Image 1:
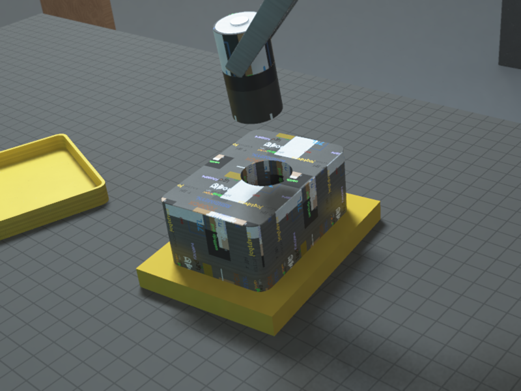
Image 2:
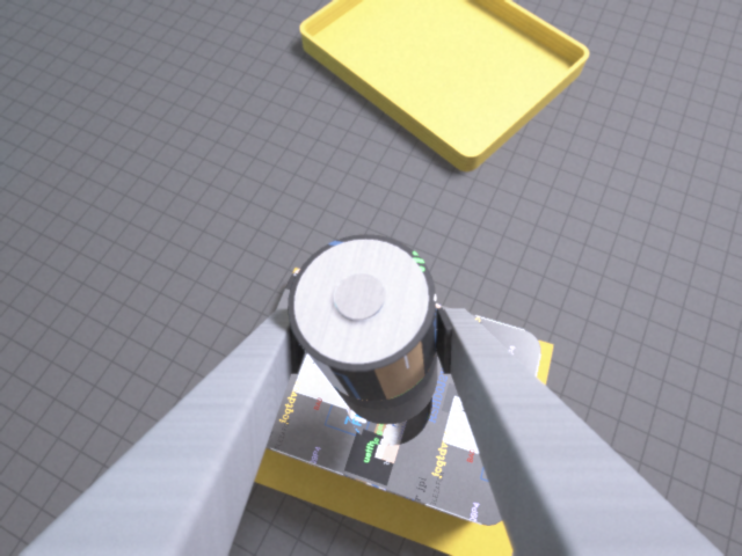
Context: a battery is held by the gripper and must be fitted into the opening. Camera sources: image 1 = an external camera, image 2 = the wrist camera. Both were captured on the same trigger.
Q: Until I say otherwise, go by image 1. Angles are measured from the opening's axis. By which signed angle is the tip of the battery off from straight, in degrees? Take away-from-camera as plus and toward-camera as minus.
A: +4°
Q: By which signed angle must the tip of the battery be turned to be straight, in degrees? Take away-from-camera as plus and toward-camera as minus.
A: -4°
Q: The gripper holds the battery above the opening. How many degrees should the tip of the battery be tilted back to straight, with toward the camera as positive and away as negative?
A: +4°
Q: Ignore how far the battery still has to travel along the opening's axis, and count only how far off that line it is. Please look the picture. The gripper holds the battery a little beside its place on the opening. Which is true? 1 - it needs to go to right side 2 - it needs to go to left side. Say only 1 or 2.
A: 1
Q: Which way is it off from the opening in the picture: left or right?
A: Left
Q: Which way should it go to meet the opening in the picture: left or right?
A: Right
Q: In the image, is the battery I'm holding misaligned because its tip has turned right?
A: Yes
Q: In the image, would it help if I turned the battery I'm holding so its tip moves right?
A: No
